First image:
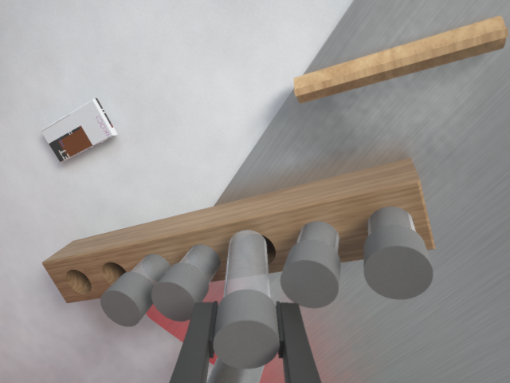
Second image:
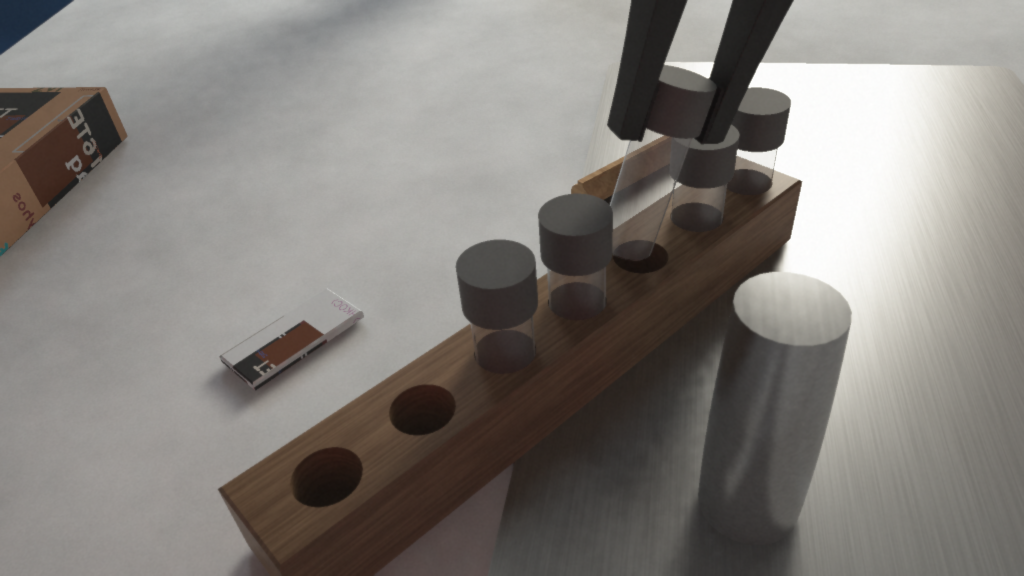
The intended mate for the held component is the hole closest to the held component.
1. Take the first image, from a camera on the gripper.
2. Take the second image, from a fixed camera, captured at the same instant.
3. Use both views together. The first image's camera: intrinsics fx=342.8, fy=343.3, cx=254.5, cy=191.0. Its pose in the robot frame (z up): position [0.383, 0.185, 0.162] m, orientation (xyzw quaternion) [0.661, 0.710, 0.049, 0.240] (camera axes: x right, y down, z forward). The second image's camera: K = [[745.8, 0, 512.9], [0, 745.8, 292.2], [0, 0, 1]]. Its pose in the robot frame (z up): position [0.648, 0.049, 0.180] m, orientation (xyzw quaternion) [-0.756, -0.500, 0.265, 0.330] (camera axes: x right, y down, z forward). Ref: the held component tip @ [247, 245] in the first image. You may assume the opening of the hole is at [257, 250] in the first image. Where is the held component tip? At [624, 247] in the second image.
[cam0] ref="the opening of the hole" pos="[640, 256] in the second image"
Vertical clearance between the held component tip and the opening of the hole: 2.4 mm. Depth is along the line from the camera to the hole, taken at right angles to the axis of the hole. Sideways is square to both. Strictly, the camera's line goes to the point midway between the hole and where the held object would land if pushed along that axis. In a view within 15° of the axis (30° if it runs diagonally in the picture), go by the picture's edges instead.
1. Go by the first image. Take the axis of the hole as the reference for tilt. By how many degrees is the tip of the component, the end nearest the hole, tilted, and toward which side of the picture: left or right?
15° to the left
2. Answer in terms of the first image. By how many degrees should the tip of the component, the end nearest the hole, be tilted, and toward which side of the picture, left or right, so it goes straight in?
15° to the right
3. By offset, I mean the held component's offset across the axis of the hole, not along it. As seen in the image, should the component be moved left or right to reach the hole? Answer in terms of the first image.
Right
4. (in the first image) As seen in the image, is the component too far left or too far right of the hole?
Too far left
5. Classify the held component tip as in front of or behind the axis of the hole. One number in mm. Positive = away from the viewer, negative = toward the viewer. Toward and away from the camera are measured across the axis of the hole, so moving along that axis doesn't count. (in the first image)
-1.8
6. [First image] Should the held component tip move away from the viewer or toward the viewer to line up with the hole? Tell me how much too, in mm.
Away, 1.8 mm
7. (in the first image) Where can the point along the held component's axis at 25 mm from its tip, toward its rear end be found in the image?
[247, 278]
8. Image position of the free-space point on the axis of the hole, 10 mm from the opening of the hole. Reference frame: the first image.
[251, 262]
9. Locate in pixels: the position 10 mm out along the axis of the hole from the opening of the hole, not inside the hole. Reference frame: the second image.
[641, 231]
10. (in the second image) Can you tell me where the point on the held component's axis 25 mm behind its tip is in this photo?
[647, 180]
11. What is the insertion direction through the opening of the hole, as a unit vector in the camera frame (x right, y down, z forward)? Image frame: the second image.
[0.07, 0.76, 0.64]
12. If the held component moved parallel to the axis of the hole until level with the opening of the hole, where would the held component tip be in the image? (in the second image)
[624, 253]
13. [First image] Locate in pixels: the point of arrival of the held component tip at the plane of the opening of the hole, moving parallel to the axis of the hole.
[249, 242]
